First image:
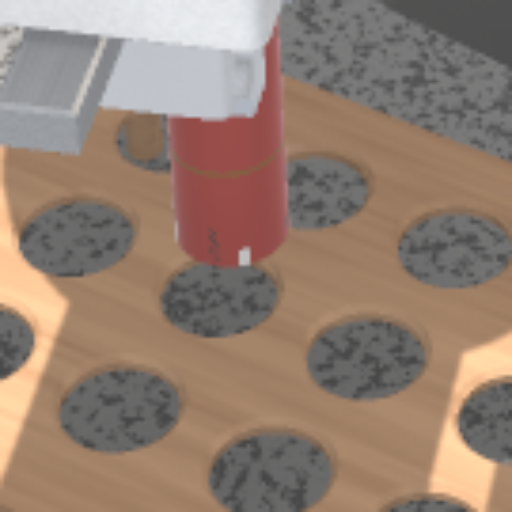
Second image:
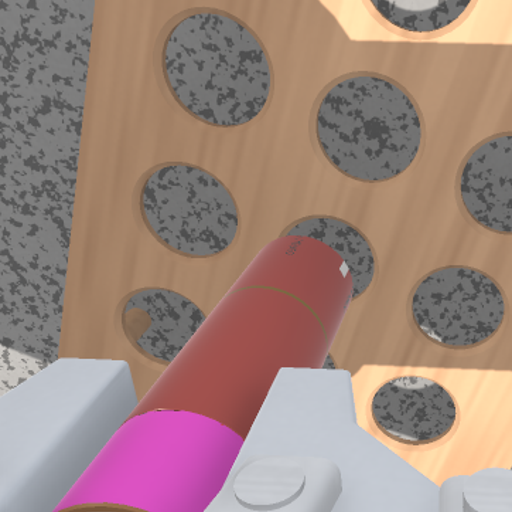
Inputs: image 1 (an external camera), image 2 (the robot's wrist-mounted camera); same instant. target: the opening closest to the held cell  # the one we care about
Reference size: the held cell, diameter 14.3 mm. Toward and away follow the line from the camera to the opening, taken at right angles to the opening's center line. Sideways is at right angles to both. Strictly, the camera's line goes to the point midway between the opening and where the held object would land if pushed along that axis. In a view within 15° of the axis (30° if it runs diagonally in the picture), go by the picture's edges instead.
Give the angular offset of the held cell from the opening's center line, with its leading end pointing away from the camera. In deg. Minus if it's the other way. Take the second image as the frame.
-1
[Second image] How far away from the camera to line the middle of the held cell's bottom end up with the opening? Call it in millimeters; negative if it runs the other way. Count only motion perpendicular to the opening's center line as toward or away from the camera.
1.6
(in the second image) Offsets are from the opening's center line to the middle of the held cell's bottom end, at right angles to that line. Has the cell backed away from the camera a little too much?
No
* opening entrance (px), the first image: x=218, y=290
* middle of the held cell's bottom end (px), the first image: x=232, y=229
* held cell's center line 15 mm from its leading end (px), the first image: x=226, y=140
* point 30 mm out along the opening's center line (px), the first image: x=205, y=116
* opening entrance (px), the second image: x=325, y=265
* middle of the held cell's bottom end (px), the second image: x=303, y=281
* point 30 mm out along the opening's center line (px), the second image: x=269, y=374
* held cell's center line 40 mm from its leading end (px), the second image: x=182, y=482
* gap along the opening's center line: 10.3 mm
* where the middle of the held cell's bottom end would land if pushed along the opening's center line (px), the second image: x=319, y=251
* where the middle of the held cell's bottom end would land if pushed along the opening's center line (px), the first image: x=236, y=288
